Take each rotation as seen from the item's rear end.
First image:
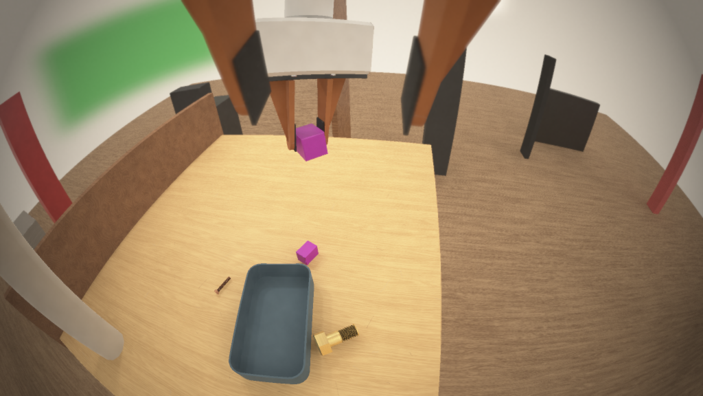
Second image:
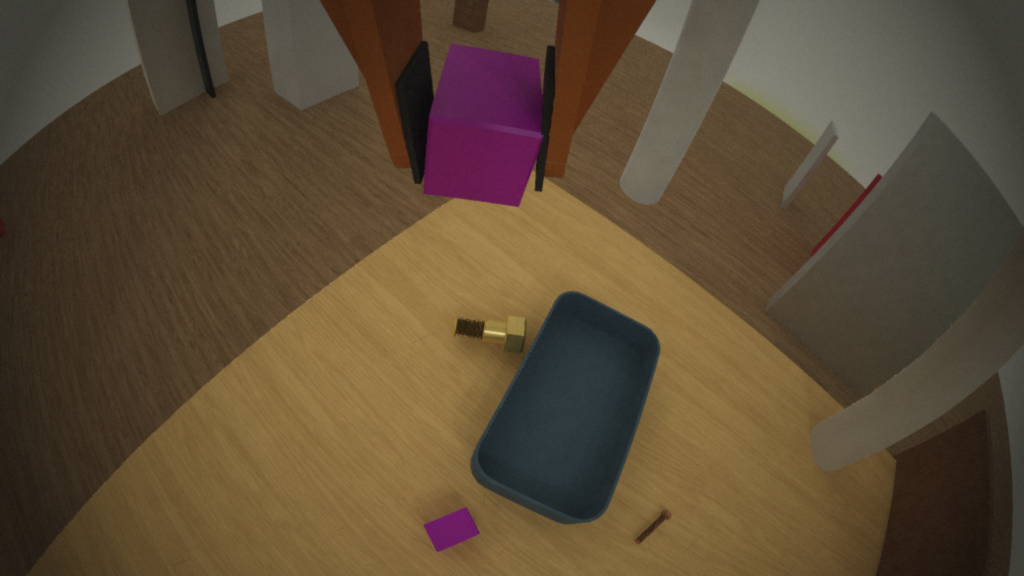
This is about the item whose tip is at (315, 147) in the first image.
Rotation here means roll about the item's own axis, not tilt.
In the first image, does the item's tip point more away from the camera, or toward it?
toward
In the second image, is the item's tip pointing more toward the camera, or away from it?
away
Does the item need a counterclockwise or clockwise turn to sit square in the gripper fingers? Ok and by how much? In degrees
10.8° counterclockwise
